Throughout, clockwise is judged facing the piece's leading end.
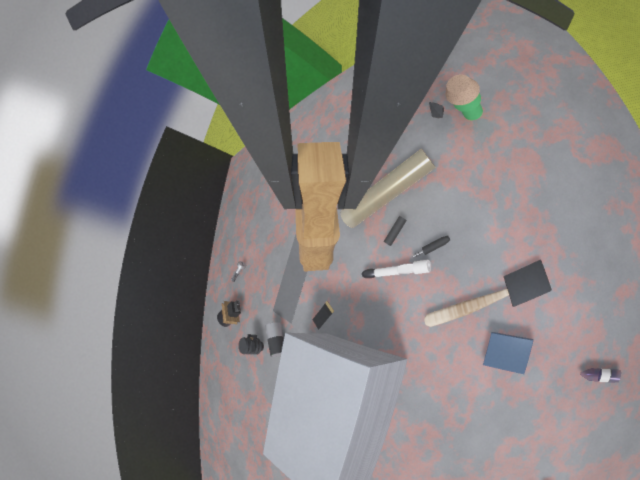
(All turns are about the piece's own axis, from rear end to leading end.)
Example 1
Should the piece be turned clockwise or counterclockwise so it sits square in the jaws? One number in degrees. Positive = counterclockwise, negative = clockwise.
+4
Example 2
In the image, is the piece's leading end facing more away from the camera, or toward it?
away
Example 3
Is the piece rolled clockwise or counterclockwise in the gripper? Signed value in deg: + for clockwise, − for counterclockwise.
+4
